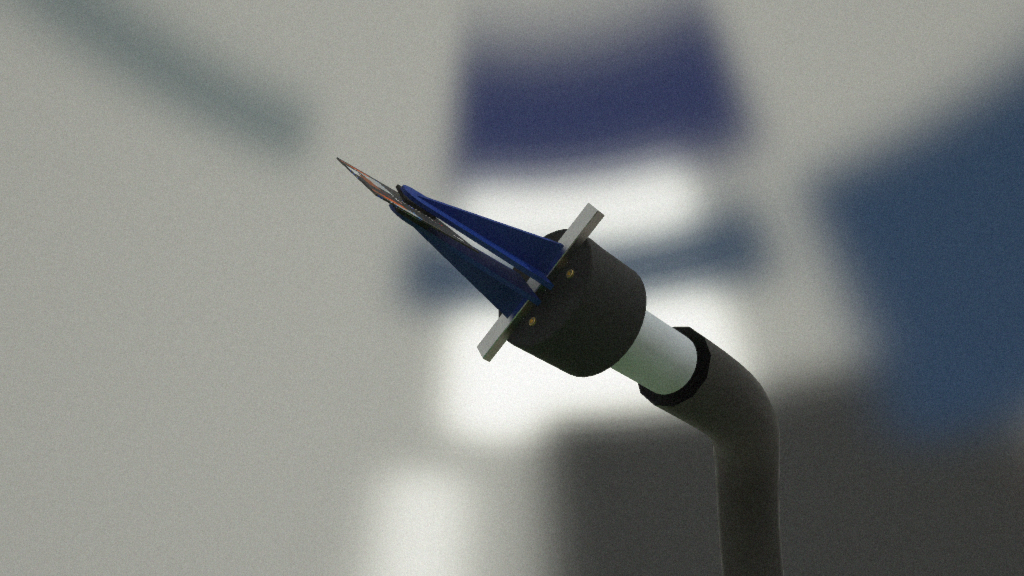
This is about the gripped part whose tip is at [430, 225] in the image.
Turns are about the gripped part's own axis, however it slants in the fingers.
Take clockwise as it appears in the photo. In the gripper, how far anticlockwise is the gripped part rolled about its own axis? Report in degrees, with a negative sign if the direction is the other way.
2

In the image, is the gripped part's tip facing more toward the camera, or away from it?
toward

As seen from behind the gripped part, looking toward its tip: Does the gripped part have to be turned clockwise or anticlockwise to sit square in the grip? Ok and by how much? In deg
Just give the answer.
anticlockwise, 2 deg

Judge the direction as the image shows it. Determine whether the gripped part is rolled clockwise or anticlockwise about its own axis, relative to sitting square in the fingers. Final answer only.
anticlockwise
